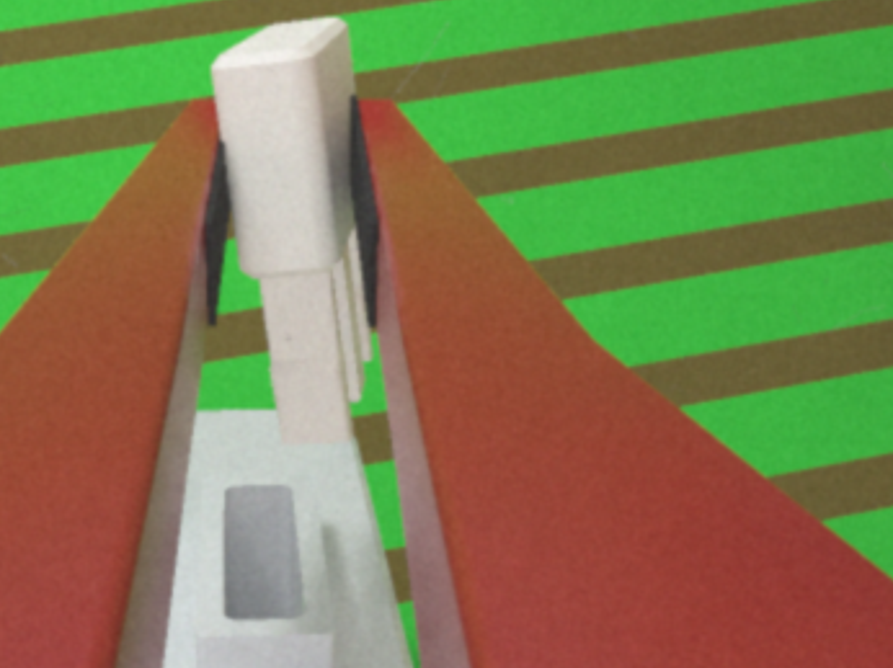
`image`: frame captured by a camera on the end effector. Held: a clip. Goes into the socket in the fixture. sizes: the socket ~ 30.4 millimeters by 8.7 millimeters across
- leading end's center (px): [331, 394]
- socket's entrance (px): [260, 545]
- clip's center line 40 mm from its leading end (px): [287, 59]
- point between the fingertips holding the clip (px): [291, 136]
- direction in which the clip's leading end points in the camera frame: [0.14, 0.96, 0.22]
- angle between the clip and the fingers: 99 degrees
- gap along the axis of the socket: 15.7 mm
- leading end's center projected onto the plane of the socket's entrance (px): [331, 516]
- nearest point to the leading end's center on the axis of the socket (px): [258, 418]
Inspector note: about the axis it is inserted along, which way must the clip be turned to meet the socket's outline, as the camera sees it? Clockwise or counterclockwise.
counterclockwise
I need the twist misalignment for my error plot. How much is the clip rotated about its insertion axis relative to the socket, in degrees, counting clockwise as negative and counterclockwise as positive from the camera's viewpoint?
-12°
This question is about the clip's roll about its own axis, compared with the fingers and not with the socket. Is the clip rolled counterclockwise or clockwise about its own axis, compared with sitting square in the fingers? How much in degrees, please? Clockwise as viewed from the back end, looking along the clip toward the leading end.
clockwise, 9 degrees
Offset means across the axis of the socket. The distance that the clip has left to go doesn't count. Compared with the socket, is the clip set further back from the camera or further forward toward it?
Further back
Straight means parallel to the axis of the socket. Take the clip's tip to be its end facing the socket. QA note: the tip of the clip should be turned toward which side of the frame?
Left
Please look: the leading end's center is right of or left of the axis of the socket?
right
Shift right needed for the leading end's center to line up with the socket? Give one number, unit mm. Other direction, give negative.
-8.4
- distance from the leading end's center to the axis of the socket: 10.9 mm
